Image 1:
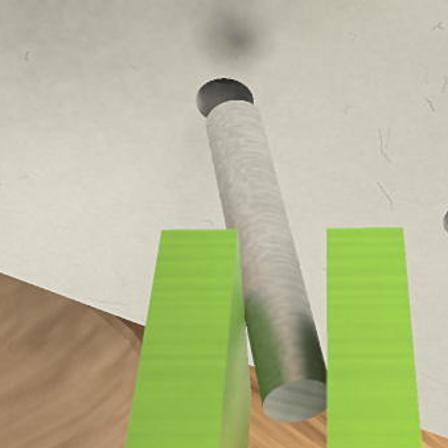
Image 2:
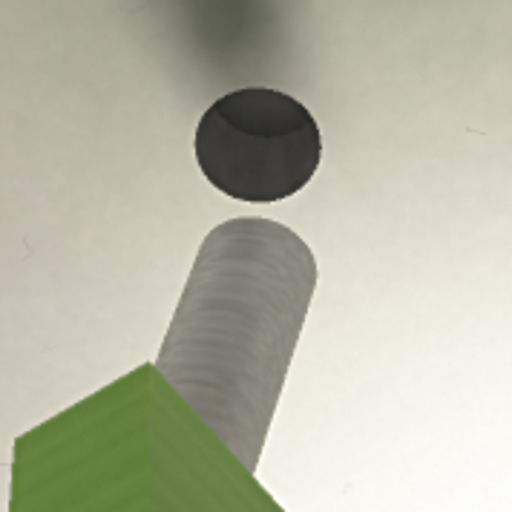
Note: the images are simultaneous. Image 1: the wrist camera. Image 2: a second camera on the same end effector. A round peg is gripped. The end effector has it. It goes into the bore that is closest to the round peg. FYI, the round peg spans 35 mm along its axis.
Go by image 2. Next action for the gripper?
Tilt the round peg's rear end 7 degrees to the right and 6 degrees nearer to the camera, pivoting on its tip. Shift the round peg 1 mm to the left and 3 mm nearer to the camera. Then push it straight in.
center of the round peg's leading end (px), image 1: (233, 122)
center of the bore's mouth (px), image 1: (224, 101)
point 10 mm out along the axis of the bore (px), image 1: (222, 165)
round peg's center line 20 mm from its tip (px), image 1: (266, 266)
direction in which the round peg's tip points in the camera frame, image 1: [-0.18, -0.76, 0.63]
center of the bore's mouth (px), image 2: (257, 146)
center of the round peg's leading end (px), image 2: (257, 268)
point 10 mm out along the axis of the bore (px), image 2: (242, 249)
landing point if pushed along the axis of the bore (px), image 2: (266, 199)
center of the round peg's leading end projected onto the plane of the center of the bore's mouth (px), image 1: (234, 81)
